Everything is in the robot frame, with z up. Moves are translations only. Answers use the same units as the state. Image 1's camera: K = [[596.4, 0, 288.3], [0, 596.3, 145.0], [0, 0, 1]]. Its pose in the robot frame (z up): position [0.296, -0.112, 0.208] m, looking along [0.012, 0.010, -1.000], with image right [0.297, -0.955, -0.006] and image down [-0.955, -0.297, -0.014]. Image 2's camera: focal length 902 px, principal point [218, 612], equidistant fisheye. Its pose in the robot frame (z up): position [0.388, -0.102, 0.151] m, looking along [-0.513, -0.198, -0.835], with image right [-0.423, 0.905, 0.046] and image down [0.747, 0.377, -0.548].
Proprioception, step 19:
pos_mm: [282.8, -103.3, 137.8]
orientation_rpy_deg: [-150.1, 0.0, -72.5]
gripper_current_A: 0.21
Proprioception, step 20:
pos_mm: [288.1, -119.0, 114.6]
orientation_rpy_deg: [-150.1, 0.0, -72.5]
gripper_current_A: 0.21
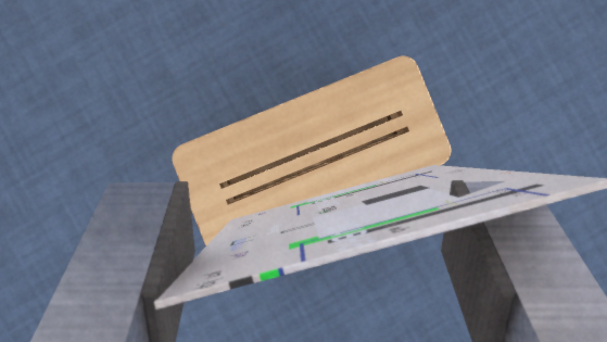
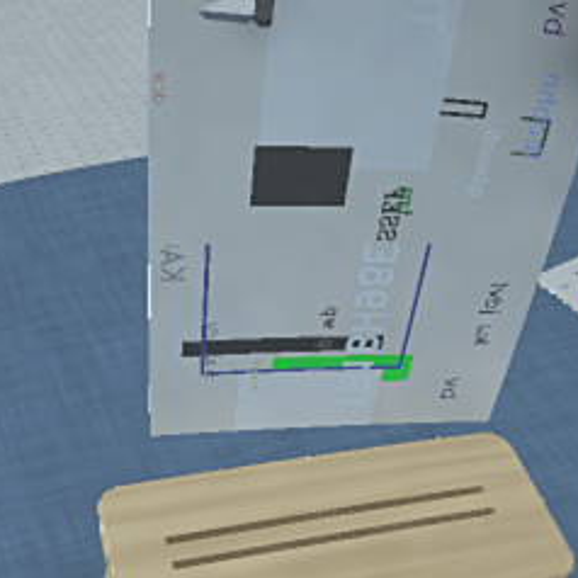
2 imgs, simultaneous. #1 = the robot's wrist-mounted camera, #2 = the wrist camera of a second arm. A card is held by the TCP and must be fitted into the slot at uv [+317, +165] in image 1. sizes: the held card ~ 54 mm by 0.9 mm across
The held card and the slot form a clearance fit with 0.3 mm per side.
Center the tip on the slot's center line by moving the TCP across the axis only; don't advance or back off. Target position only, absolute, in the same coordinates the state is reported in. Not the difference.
[293.8, -113.7, 114.6]
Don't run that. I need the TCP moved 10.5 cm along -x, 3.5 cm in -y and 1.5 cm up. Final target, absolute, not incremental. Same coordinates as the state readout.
[183.1, -154.0, 129.6]
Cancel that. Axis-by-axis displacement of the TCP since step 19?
[5.3, -15.7, -23.2]
